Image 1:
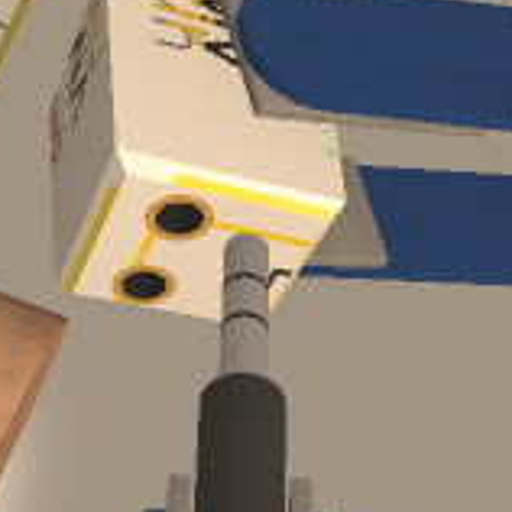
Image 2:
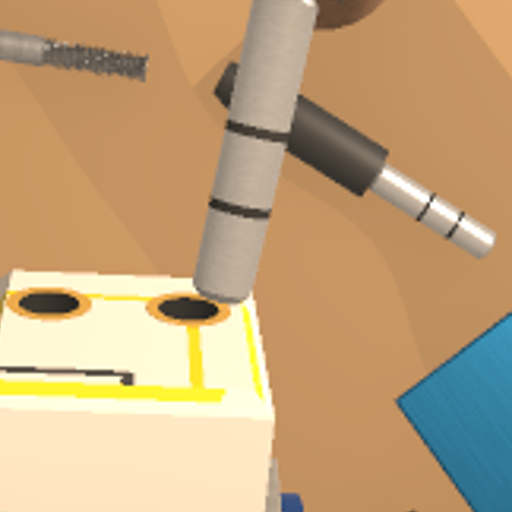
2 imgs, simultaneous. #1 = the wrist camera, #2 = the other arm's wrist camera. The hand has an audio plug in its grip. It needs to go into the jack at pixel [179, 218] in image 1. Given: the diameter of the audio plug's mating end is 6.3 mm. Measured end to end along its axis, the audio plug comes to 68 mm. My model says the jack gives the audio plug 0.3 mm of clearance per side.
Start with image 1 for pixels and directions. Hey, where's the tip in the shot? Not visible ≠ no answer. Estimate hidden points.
(247, 246)

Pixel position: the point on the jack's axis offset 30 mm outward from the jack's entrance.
(193, 402)

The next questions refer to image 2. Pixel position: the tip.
(219, 298)

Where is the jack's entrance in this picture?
(188, 309)

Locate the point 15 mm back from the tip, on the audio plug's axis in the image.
(252, 151)

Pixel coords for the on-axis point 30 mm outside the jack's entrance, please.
(207, 22)

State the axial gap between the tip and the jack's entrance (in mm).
5

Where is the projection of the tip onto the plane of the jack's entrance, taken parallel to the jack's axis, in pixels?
(216, 341)

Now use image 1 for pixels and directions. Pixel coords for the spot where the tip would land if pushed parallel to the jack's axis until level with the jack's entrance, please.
(244, 218)

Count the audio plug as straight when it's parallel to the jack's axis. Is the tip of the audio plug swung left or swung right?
It's swung right.

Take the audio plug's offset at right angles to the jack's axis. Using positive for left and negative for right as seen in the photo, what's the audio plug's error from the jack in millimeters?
-9 mm

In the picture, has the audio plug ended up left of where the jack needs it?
No

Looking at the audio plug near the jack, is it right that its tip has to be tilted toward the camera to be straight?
Yes

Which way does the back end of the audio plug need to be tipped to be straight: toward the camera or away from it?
The back end needs to be tipped away from the camera.

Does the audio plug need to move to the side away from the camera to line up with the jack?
No

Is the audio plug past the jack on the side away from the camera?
Yes
